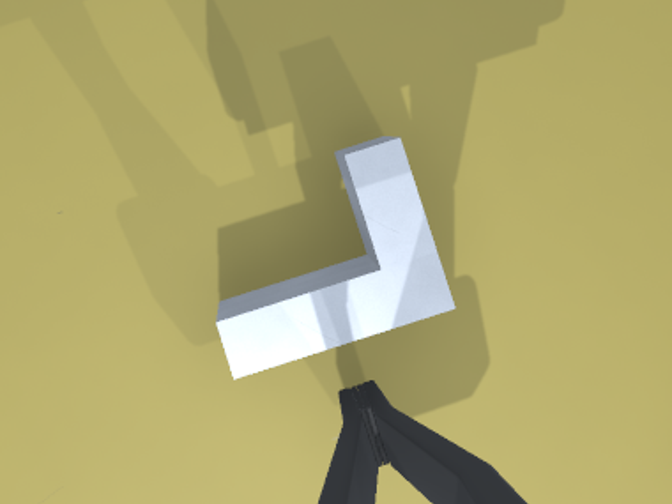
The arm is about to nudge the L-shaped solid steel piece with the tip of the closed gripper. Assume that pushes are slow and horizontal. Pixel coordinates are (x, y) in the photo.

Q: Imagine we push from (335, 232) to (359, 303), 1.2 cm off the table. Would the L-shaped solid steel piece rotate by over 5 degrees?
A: No
